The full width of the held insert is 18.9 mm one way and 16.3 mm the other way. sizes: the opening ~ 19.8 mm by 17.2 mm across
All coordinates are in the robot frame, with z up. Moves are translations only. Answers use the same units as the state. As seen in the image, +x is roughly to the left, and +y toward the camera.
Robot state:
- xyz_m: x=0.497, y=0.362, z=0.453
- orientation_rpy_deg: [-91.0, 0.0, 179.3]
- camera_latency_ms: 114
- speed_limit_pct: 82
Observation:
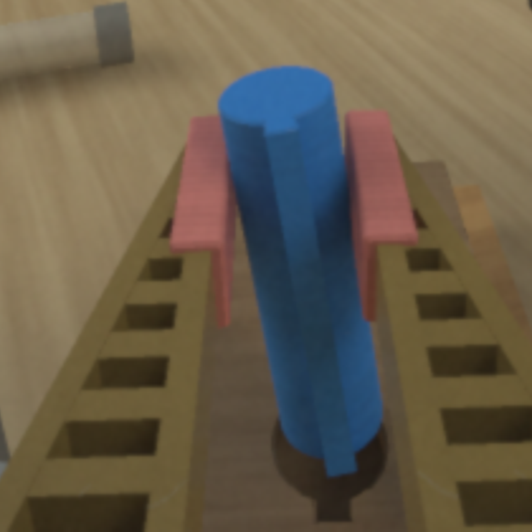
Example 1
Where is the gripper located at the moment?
x=0.497, y=0.362, z=0.453

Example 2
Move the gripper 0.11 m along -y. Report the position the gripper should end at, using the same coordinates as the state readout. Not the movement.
x=0.497, y=0.252, z=0.453

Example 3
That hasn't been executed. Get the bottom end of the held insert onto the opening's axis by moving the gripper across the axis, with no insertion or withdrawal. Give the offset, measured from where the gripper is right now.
x=0.001, y=0.002, z=0.000

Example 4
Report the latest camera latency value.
114 ms
